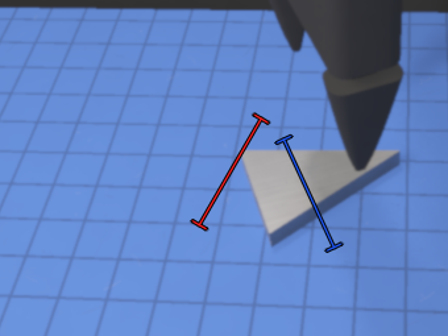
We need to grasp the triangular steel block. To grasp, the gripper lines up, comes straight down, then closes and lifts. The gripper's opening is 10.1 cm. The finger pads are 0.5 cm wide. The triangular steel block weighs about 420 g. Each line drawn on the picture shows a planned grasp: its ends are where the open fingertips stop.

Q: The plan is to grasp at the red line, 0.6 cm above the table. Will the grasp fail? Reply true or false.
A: true
